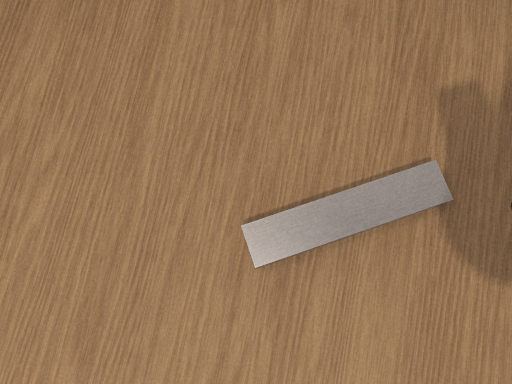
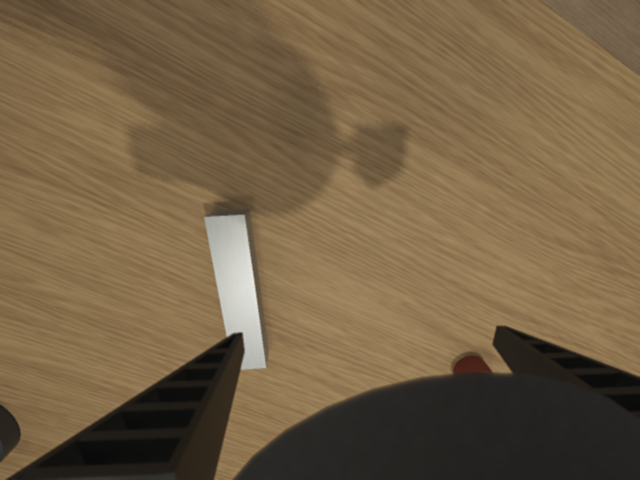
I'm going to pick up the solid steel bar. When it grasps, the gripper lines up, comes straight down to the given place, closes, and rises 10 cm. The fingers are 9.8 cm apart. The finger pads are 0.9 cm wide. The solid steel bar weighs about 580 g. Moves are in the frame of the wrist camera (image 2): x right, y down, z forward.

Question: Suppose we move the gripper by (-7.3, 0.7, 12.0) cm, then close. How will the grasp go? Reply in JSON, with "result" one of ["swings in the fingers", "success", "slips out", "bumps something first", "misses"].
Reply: {"result": "success"}

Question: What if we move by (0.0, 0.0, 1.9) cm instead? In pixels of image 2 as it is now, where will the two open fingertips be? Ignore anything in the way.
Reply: (255, 326) and (469, 321)

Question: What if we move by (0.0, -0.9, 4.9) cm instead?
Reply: (267, 294) and (441, 290)

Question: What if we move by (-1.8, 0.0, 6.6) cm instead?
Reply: (243, 303) and (400, 299)

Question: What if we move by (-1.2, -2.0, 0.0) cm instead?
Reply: (212, 291) and (463, 285)

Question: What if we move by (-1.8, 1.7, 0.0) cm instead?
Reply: (196, 385) and (447, 377)

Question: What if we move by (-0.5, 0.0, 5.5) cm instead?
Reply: (261, 307) and (428, 303)

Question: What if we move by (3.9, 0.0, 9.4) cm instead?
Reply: (334, 294) and (468, 291)

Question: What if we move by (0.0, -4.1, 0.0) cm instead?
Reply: (244, 235) and (494, 231)
